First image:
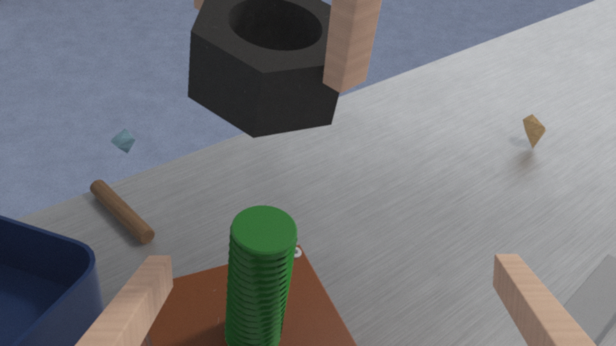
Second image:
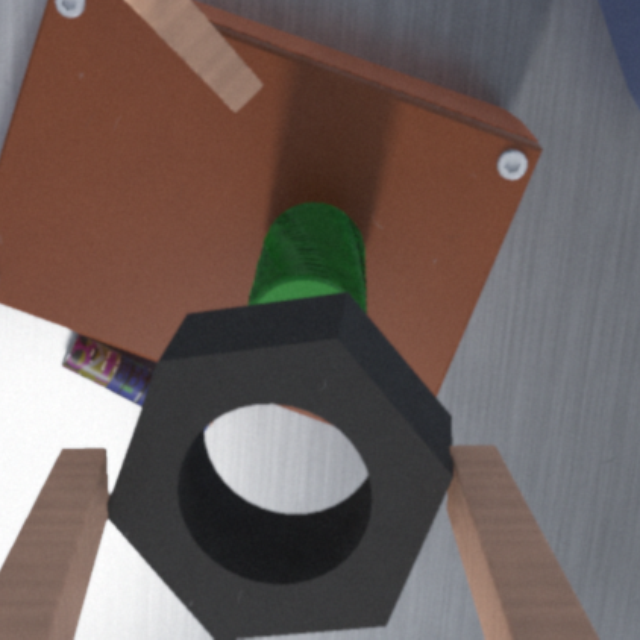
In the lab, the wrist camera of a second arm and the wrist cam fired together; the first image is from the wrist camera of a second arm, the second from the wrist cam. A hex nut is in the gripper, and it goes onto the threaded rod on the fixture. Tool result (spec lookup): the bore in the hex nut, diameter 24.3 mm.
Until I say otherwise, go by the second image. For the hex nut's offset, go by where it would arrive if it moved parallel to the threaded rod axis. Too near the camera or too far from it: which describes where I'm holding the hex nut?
Too near the camera.

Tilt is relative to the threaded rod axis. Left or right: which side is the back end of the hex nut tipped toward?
Left

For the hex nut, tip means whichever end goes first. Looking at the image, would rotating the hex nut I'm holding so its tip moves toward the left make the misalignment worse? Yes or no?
No
